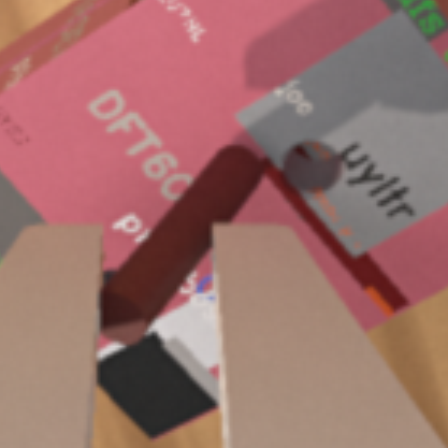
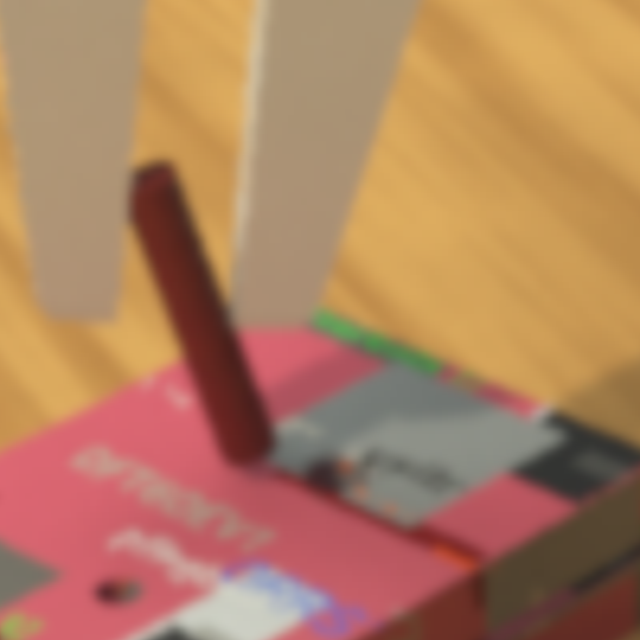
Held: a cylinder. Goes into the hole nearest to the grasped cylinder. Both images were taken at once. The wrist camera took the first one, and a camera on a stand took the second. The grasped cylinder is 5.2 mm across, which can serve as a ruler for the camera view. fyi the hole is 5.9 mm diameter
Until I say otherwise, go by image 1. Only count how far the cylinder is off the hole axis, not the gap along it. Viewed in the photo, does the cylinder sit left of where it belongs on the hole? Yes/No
Yes
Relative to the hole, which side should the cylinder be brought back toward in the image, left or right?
Right
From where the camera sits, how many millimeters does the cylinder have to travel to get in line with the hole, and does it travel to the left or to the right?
7.2 mm, to the right
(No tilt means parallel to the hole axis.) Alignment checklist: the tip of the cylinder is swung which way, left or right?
right
